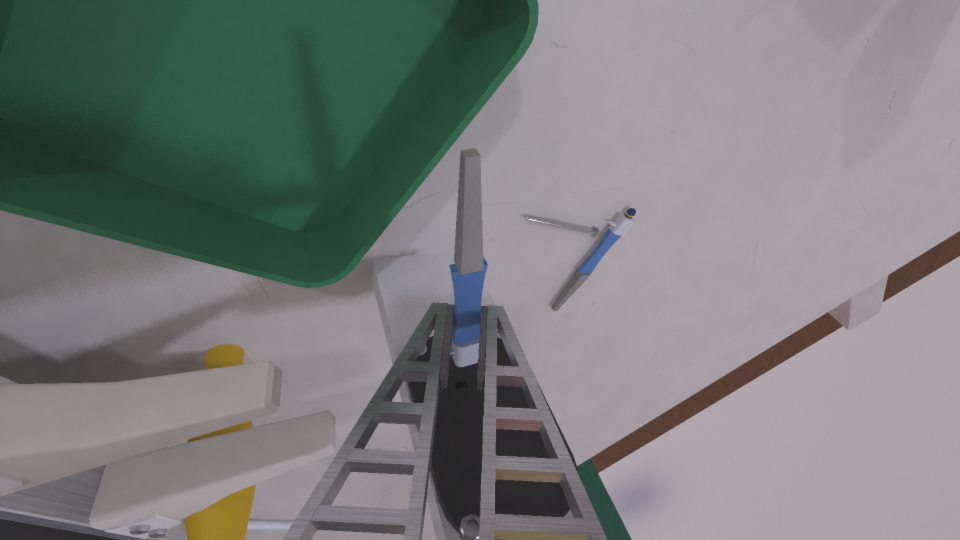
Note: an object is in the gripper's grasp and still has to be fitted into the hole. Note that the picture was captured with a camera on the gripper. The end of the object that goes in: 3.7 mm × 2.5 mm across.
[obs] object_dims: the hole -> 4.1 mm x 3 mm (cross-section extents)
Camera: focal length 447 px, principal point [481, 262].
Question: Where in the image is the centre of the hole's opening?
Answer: [461, 385]

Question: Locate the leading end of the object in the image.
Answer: [466, 365]

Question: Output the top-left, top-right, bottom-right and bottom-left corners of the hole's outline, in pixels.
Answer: [454, 383], [465, 380], [468, 388], [456, 391]

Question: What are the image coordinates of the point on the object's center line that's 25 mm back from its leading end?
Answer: [467, 313]

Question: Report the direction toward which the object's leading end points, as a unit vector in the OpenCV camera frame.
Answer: [-0.03, 0.73, 0.68]

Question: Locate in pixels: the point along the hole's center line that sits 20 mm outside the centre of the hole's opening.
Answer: [471, 349]

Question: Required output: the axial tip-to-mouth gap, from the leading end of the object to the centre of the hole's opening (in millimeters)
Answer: 11

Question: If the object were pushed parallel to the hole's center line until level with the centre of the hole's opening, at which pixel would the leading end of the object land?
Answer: [461, 385]

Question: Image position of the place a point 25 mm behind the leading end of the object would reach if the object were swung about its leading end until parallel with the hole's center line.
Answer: [481, 314]

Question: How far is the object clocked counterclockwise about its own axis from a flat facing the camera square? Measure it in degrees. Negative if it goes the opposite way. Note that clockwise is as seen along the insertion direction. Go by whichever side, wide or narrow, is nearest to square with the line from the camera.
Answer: 20

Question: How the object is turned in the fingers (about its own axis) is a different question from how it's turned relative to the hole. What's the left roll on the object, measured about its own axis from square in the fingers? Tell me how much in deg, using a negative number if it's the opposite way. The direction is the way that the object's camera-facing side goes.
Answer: -22

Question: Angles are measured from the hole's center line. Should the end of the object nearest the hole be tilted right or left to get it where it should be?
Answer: left

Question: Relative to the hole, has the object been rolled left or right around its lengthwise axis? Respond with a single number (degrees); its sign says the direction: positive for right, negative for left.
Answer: 0

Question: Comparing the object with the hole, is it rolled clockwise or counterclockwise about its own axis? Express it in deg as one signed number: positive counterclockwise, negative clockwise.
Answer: 0
